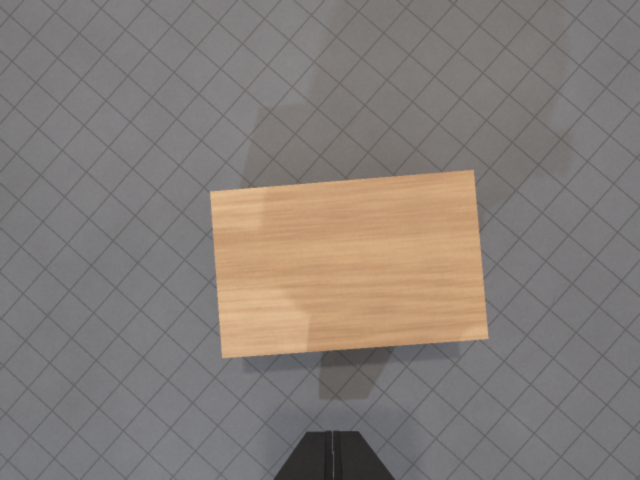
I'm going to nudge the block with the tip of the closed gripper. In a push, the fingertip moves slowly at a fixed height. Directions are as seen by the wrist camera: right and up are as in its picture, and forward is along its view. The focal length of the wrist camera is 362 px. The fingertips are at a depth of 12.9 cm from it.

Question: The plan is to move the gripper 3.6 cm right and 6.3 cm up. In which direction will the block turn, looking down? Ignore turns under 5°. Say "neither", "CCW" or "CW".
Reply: CCW

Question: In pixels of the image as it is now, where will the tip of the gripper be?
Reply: (433, 263)

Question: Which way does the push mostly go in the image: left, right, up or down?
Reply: up

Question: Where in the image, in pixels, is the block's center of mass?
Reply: (345, 262)
